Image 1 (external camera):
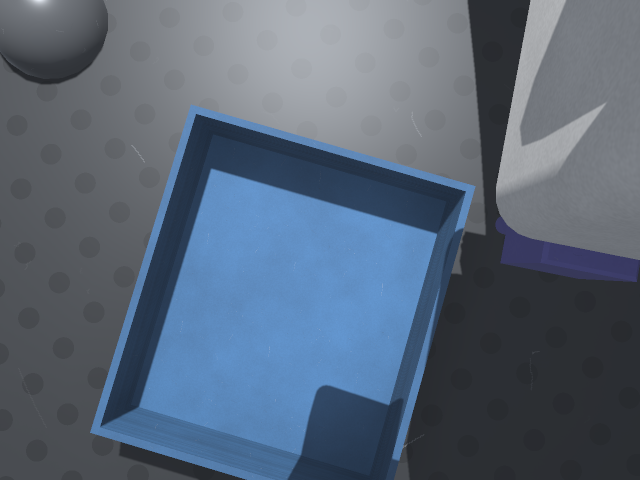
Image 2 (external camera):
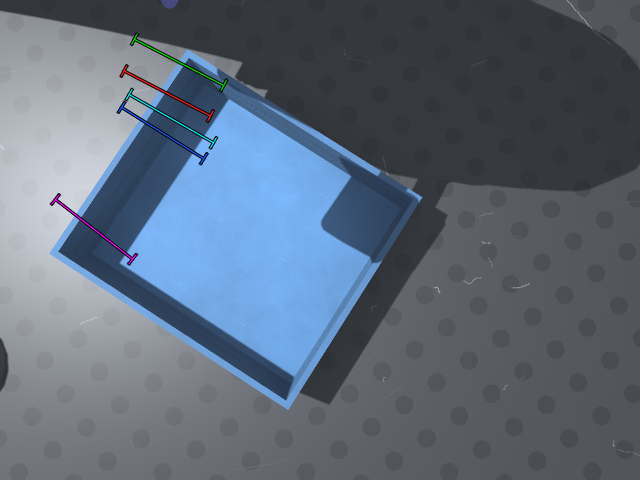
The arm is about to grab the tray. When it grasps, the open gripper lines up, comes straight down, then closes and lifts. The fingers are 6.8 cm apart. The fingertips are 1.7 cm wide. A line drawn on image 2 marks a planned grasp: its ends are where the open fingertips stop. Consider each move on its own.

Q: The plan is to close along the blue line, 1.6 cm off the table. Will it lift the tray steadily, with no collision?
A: Yes

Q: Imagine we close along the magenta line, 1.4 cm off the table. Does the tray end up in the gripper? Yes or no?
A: Yes

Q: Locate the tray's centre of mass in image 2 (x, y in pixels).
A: (244, 229)

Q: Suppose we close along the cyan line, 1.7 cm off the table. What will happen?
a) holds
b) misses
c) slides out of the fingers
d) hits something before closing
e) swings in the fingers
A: a

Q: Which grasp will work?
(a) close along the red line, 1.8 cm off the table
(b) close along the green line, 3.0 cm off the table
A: (a)
